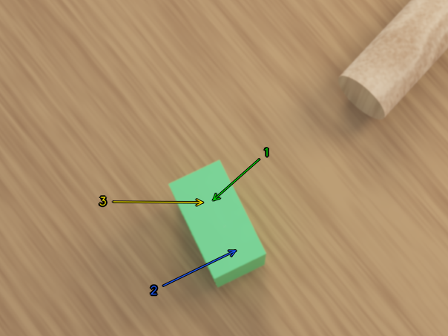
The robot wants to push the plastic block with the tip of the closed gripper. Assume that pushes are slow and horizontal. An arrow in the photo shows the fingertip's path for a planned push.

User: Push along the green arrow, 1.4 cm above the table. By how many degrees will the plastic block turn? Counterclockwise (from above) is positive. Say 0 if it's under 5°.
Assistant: 32
